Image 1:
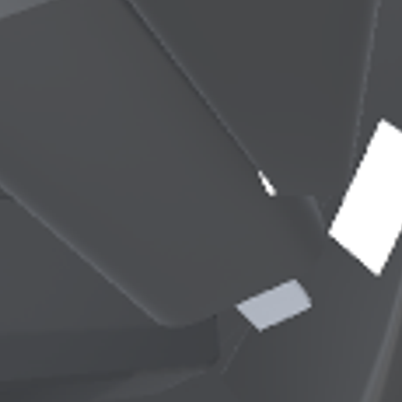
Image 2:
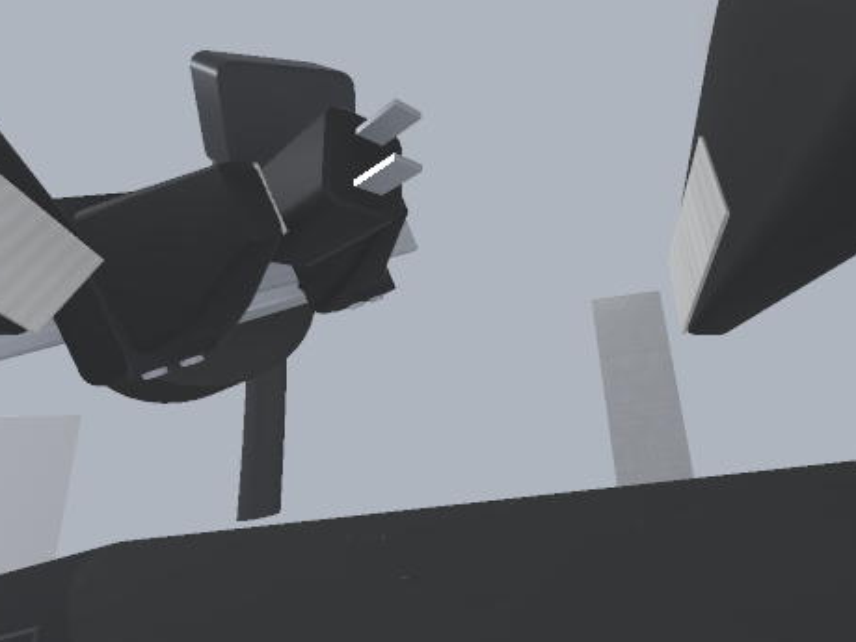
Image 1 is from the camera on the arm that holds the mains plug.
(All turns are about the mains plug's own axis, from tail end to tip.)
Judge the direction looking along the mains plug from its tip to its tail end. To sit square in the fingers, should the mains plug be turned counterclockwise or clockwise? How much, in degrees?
counterclockwise, 25 degrees

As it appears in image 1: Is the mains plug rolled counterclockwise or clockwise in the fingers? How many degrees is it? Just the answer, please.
counterclockwise, 25 degrees

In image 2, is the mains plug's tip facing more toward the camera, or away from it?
toward

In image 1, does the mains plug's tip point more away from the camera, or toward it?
away

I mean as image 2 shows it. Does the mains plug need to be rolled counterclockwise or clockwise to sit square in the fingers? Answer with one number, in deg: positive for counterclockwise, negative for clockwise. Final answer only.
+25

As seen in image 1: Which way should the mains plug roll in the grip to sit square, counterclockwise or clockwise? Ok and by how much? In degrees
clockwise, 25 degrees
